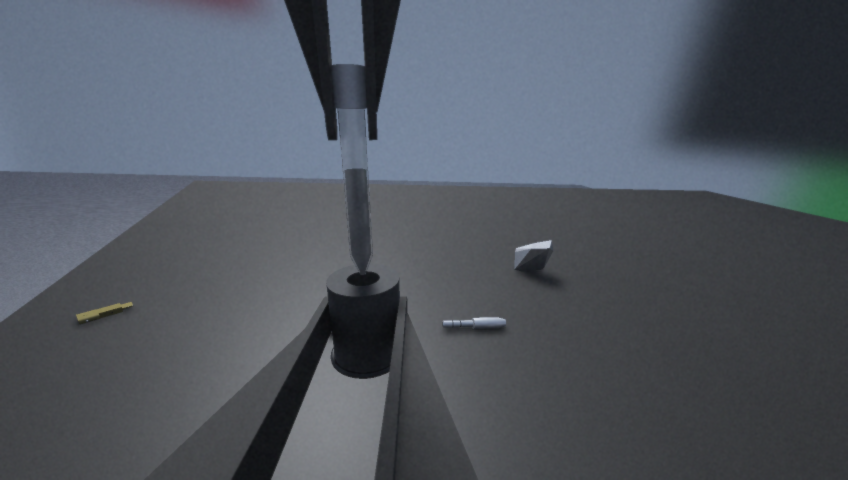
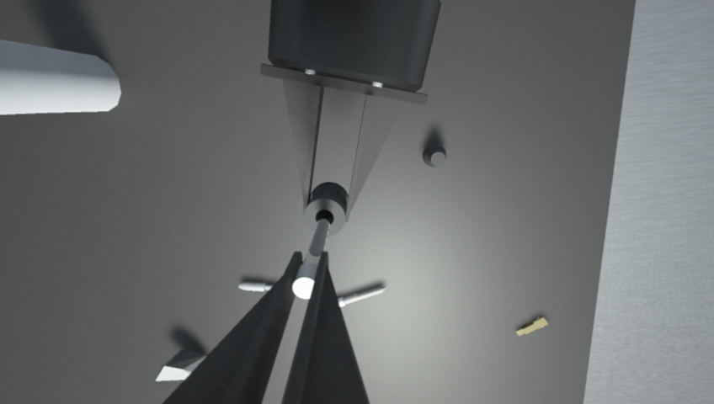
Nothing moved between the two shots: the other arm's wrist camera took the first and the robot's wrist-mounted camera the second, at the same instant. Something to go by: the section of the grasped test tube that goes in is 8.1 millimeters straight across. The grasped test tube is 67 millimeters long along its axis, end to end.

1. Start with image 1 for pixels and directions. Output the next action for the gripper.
It's lined up and straight, so slide it straight in.
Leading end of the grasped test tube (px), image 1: (362, 273)
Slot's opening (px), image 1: (363, 278)
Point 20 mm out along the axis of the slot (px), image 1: (359, 225)
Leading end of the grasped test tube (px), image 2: (324, 220)
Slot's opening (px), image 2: (324, 218)
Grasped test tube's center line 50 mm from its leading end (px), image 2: (311, 265)
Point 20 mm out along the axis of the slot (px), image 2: (320, 232)
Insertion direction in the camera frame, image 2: [0.01, -0.34, 0.94]
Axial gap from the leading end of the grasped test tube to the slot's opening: 1.3 mm
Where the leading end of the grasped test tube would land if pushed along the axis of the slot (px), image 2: (324, 219)
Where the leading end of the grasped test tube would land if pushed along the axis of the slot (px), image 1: (363, 277)
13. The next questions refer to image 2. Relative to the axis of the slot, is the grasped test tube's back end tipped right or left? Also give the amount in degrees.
0.0 degrees
